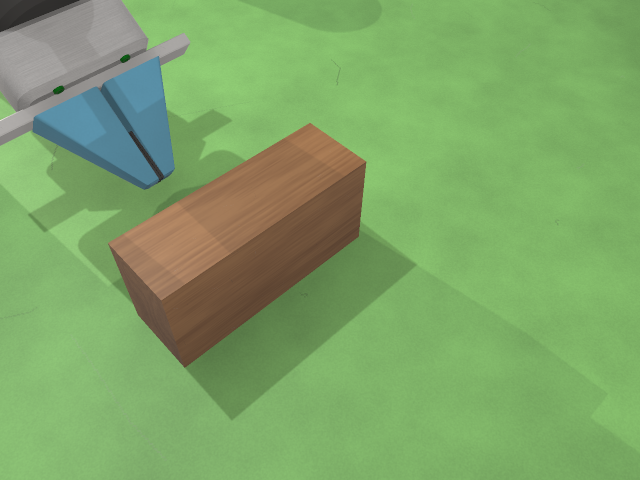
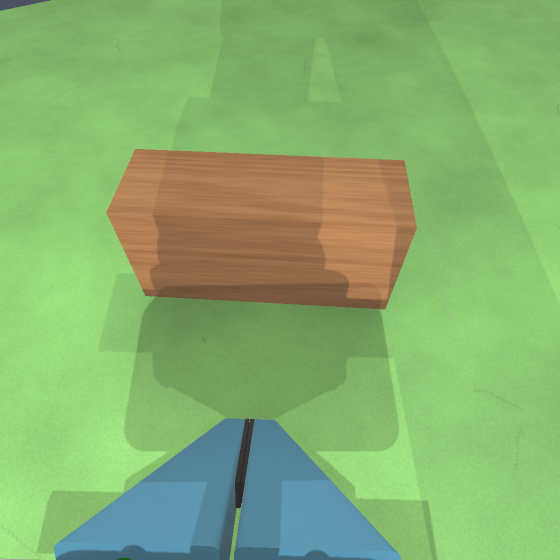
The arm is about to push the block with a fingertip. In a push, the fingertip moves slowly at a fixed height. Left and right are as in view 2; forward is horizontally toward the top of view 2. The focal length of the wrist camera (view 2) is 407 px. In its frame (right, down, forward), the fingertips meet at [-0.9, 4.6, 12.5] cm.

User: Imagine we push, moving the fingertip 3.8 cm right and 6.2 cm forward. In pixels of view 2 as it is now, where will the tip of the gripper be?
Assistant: [352, 271]

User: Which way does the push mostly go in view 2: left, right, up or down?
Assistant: up

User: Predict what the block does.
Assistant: It slides, and turns counterclockwise by about 15° (seen from above).
